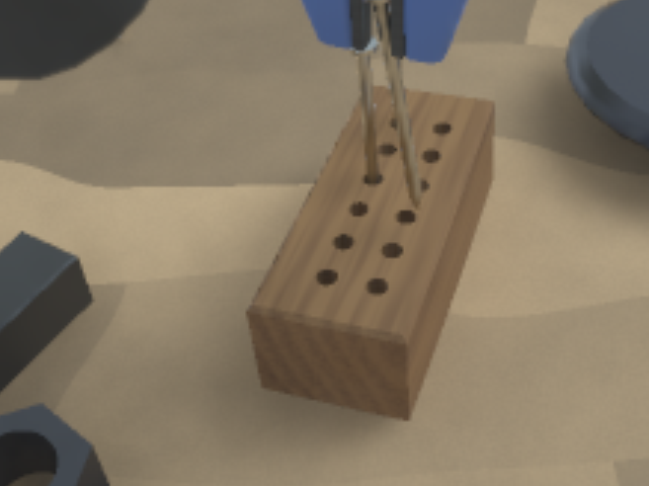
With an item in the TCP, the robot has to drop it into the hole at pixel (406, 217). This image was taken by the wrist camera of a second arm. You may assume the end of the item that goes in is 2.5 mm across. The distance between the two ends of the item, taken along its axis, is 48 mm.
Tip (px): [417, 209]
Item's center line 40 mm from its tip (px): [386, 32]
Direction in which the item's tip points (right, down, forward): [0.24, 0.69, 0.68]
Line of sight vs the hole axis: 48°
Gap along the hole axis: 4 mm
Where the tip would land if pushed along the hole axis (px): [418, 226]
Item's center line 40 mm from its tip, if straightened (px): [409, 24]
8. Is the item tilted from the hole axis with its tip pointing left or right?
Right
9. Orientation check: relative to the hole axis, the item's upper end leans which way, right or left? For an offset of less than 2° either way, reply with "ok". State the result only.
Left
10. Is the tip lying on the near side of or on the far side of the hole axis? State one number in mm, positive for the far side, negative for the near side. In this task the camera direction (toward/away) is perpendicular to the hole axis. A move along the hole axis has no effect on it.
-3
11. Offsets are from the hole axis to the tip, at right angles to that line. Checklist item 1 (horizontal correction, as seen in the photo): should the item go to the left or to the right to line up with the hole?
Left
